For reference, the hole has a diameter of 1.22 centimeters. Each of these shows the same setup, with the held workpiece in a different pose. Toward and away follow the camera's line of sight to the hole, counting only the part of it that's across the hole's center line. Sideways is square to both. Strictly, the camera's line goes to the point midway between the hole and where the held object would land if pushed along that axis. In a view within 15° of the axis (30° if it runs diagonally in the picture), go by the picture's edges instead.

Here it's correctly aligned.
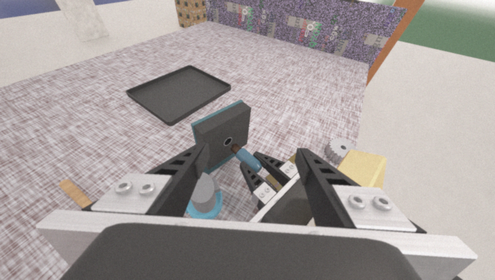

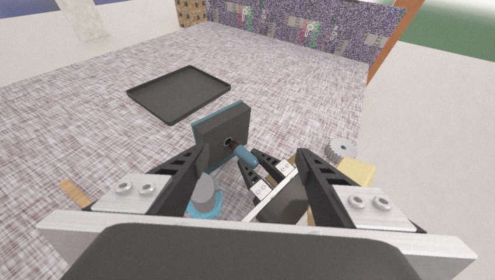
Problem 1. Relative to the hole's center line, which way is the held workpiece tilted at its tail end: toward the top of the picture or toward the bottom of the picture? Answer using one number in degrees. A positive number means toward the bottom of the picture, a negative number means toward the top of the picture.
0
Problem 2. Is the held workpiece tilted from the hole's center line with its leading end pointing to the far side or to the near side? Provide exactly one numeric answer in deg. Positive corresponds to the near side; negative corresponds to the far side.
+3
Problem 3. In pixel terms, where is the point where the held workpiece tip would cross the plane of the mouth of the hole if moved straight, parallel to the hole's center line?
(229, 141)

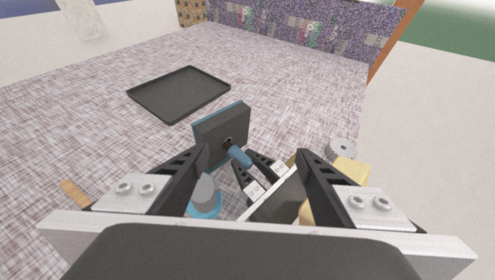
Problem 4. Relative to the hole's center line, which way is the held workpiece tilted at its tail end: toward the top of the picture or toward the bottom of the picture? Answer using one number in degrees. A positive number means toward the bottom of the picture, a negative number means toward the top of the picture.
0
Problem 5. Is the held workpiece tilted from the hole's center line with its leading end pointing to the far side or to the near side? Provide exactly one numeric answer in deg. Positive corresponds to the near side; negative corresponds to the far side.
0
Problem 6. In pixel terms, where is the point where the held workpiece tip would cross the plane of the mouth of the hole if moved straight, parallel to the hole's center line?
(225, 143)
